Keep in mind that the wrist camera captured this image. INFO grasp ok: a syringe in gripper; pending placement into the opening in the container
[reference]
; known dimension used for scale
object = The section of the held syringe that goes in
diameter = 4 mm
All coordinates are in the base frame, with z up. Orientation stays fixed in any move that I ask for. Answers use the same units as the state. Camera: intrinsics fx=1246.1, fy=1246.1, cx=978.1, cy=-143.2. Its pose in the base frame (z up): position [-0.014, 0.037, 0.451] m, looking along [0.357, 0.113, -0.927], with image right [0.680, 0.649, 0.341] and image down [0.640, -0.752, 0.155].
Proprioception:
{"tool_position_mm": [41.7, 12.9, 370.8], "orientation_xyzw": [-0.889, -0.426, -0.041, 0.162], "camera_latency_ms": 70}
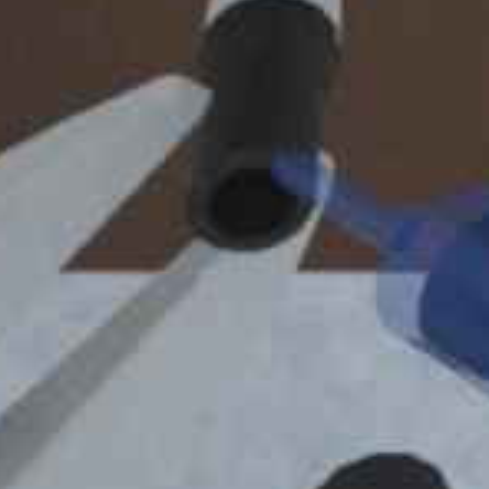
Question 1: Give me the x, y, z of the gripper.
[41.7, 12.9, 370.8]

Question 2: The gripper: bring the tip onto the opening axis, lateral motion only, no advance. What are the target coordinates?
[41.8, 7.8, 370.7]
